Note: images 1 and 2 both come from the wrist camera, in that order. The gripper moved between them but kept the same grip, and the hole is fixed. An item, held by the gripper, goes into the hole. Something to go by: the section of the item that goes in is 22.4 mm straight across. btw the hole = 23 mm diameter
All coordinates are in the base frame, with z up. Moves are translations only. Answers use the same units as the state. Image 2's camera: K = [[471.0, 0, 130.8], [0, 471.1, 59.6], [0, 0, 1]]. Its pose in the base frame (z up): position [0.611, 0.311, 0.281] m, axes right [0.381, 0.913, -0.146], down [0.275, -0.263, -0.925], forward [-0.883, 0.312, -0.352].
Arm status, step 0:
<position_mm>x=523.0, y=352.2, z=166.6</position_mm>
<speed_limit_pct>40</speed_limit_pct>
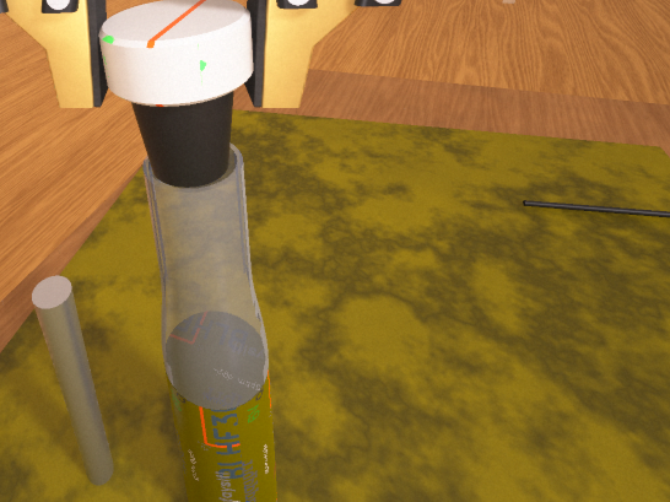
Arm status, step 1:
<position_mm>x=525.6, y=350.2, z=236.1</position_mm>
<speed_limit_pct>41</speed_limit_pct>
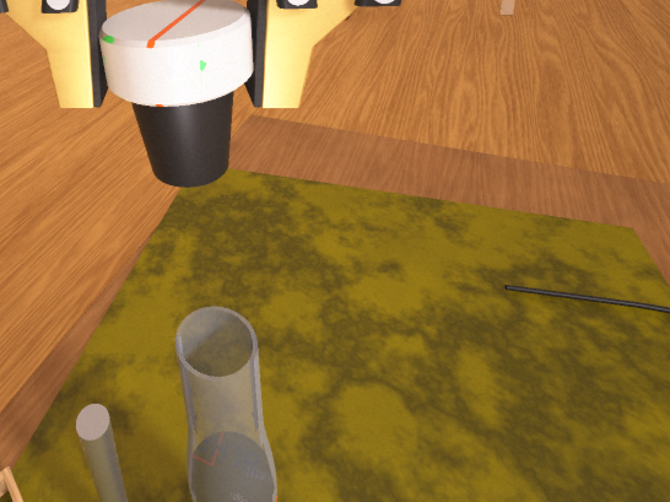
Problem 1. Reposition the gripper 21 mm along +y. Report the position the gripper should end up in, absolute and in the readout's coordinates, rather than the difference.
x=525.6, y=371.2, z=236.1
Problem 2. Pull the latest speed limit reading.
41%
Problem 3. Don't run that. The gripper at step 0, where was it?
x=523.0, y=352.2, z=166.6
